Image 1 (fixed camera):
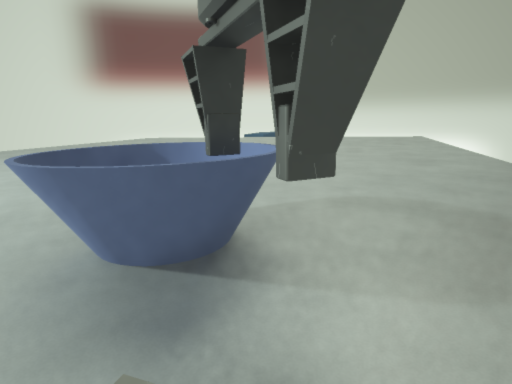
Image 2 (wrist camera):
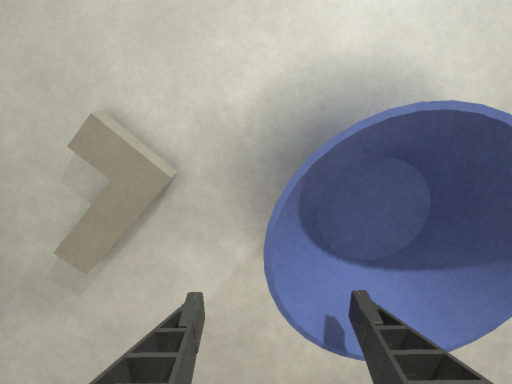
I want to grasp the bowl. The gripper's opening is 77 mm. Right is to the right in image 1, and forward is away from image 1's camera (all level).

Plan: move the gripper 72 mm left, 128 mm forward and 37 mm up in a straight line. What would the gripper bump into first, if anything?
Nothing
